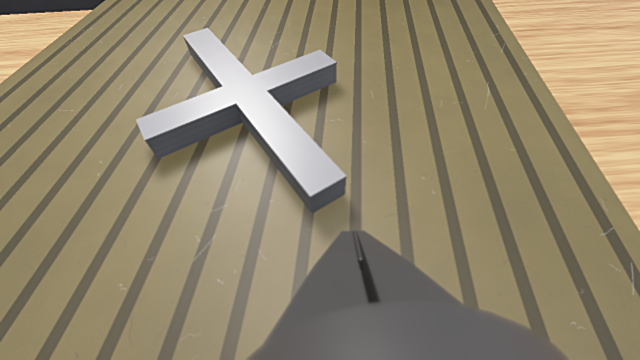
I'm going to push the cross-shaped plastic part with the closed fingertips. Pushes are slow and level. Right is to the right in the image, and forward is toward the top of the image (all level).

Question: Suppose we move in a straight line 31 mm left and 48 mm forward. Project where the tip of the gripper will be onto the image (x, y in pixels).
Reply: [284, 150]

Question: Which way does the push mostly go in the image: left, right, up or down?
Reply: up

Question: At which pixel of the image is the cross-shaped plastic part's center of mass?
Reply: [247, 98]

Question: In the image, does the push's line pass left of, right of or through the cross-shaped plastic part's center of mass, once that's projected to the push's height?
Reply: Through it

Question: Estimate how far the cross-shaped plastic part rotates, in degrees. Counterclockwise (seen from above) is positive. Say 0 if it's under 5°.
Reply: 0
